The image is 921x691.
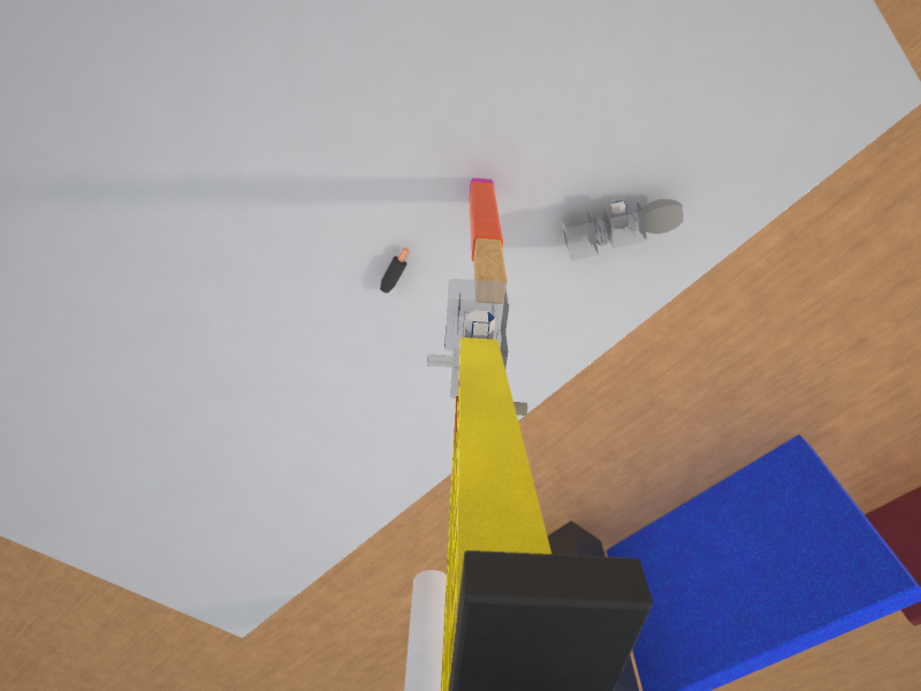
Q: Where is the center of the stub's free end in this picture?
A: [491, 290]
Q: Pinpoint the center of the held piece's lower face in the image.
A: [475, 305]
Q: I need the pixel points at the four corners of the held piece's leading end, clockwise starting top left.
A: [448, 278], [506, 281], [500, 331], [445, 327]
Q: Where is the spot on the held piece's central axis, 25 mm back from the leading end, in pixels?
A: [476, 334]
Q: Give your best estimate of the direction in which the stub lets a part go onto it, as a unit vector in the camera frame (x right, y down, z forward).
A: [0.00, -0.54, 0.84]
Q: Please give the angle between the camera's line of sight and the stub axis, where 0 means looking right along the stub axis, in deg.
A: 27°
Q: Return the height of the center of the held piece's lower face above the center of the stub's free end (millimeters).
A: 12.4 mm
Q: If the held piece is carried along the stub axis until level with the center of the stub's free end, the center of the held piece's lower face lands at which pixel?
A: [474, 292]
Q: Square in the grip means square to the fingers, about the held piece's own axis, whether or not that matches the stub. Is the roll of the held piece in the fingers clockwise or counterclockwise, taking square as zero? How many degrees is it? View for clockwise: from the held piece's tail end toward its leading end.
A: 0°
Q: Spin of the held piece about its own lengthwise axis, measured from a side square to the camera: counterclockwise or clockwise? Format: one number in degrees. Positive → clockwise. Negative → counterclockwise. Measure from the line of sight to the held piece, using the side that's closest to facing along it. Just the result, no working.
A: 7
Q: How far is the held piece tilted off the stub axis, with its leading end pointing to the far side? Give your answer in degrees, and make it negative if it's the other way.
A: 0
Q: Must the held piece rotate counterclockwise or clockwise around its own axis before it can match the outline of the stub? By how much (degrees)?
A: clockwise, 1°
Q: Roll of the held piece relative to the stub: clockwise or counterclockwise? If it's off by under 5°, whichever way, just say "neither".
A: neither
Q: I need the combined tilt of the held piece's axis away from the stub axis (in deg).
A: 0°
